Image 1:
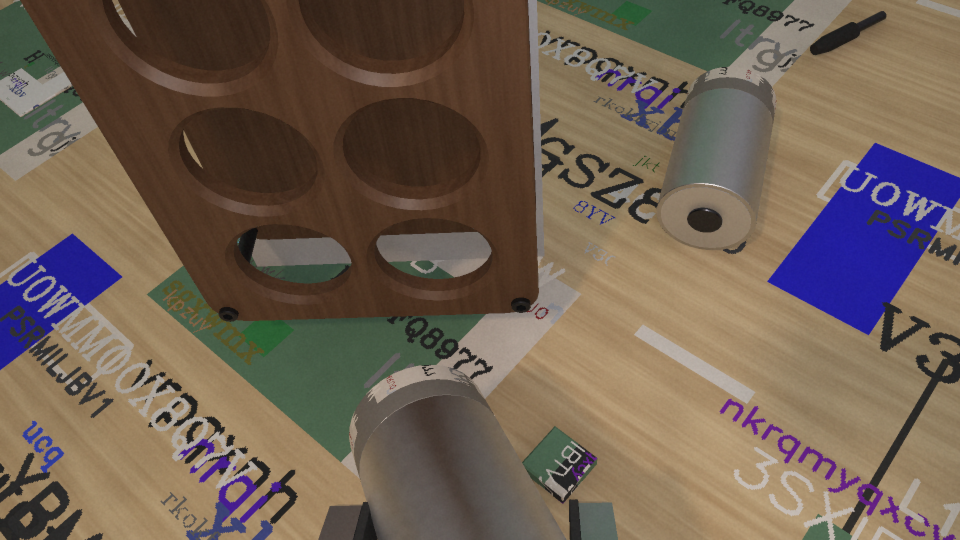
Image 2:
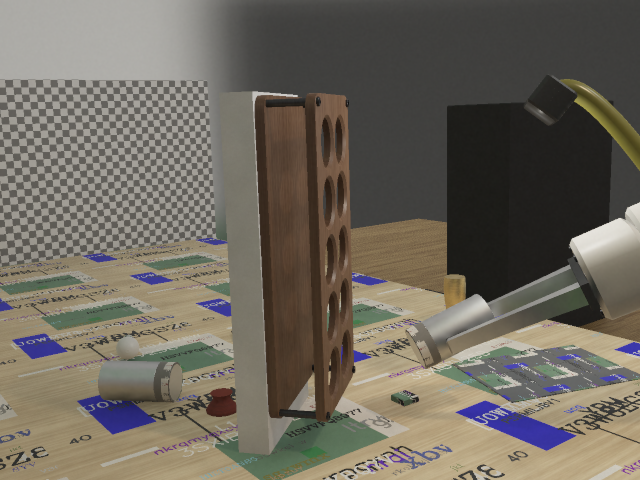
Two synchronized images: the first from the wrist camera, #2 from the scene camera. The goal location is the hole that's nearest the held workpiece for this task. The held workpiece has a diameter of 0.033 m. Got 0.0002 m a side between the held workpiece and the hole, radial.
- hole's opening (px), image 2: [346, 353]
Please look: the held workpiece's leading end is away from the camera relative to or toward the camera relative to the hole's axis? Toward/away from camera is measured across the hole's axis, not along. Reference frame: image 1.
toward
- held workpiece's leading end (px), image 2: [415, 349]
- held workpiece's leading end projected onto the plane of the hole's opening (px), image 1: [431, 248]
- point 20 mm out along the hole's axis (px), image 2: [371, 355]
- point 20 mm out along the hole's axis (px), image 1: [428, 321]
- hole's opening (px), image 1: [433, 261]
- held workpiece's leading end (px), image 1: [418, 424]
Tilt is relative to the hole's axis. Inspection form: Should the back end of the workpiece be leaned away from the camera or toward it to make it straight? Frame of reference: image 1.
The back end should be leaned 28° away from the camera.
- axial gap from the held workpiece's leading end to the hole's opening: 53 mm
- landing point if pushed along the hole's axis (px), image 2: [346, 346]
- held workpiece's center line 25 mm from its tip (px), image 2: [444, 334]
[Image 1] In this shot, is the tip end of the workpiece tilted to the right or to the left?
It's tilted to the left.
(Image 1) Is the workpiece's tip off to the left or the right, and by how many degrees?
The left, 17°
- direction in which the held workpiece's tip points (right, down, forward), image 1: [-0.32, -0.42, 0.85]
